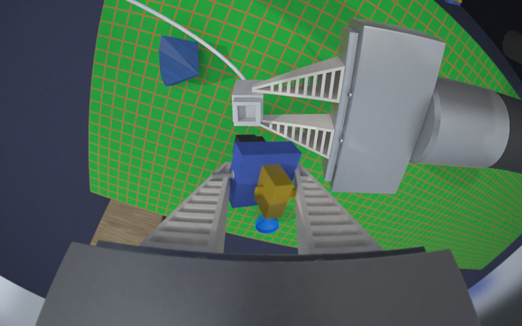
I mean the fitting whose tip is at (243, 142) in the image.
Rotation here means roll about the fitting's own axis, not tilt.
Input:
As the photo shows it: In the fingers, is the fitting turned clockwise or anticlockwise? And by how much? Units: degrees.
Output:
Clockwise, 12°
